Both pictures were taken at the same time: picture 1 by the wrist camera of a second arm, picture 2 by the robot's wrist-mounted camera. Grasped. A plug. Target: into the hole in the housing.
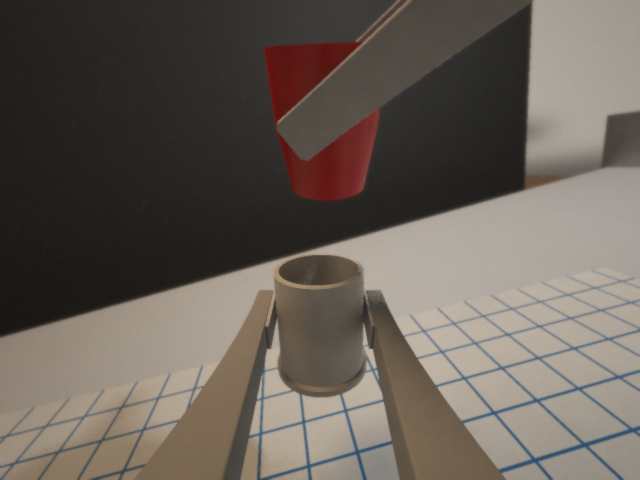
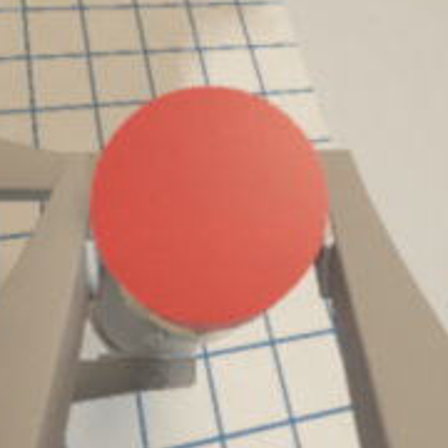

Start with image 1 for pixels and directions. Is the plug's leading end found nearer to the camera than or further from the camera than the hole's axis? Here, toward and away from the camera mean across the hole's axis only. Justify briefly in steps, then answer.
Image 1: leading end at (327, 185), hole at (318, 268)
Image 2: leading end at (209, 252), hole at (192, 260)
Let g be the gap along the axis, d the offset away from image 1's camera, and s the offset to the right in image 1
s ≈ 4.2 mm
In image 1 it looks 27.0 mm out along the axis: 0.93 g + 0.38 d - 0.01 s = 27.0
In image 2 it looks 3.3 mm out along the axis: 0.31 g + 0.78 d - 0.55 s = 3.3
Solving: g = 31.2 mm, d = -5.2 mm
So: nearer
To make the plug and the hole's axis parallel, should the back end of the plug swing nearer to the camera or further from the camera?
further
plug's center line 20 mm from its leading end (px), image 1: (326, 120)
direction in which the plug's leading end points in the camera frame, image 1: [0.03, 0.84, 0.54]
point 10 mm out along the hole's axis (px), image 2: (204, 251)
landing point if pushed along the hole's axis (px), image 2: (170, 281)
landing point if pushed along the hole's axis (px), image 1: (330, 273)
